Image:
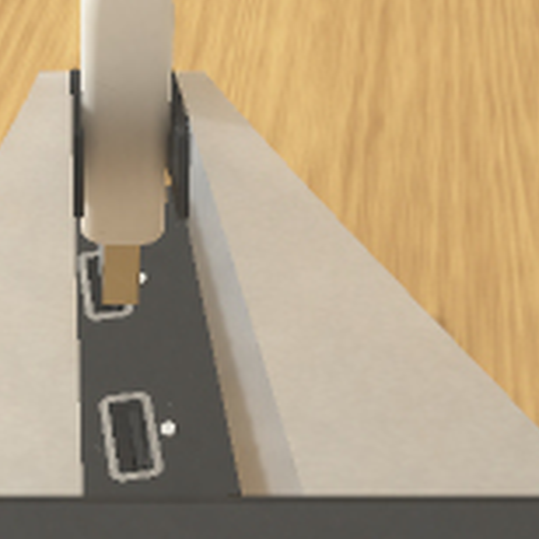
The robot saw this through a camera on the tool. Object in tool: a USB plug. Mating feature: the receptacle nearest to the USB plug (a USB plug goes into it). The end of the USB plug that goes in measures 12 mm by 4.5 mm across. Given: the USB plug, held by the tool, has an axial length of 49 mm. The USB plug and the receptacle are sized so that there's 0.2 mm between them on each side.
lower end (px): (118, 271)
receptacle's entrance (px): (130, 435)
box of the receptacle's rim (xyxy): [107, 398, 154, 474]
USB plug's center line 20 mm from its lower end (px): (122, 146)
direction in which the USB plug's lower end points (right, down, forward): [0.00, 0.83, 0.55]
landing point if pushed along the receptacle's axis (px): (135, 436)

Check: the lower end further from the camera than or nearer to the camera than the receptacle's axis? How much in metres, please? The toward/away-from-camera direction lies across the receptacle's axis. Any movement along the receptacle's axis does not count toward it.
0.000 m

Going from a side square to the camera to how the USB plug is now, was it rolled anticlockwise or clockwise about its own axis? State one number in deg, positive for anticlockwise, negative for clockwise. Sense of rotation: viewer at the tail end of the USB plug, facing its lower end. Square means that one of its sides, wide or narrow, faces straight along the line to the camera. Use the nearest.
3.1

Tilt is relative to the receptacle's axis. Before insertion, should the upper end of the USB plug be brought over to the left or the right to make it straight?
left

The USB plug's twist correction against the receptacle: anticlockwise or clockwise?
The twist correction is anticlockwise.
